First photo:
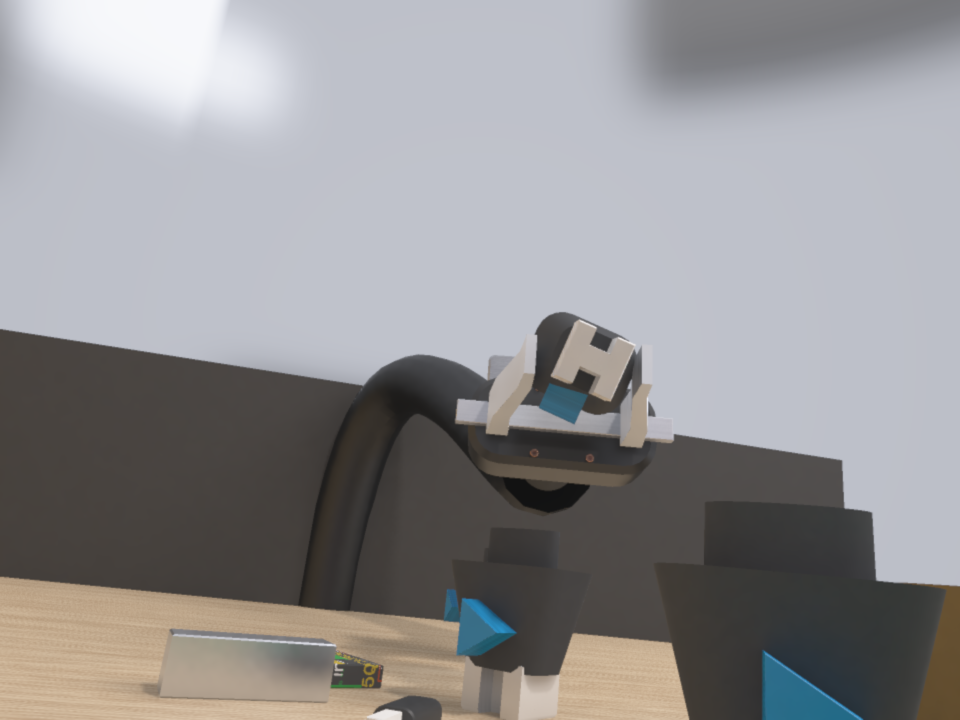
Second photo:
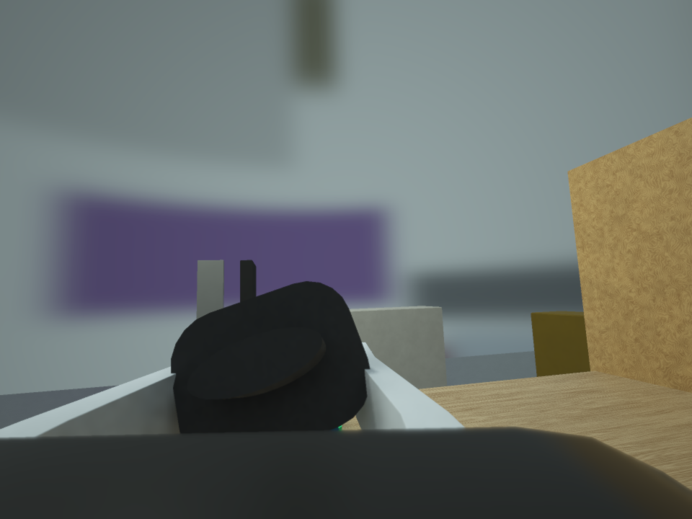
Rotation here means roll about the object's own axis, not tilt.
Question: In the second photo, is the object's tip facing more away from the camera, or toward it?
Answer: away

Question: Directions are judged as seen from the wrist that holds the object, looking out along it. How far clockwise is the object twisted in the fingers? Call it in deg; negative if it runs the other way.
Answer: -19
